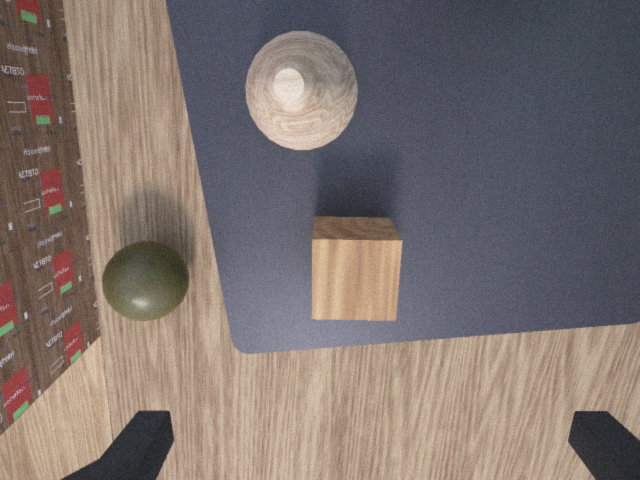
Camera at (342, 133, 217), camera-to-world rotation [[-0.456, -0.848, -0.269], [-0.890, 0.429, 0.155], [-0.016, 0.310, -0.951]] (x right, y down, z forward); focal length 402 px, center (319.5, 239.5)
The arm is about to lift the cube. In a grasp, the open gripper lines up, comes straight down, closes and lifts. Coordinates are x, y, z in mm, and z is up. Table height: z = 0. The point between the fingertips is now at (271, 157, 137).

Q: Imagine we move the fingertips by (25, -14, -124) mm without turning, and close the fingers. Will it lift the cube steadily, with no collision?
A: No

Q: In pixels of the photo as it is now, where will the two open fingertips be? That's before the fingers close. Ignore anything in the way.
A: (255, 203) and (445, 201)

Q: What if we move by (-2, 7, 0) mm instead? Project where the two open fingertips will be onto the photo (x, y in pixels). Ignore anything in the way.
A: (153, 441) and (545, 442)
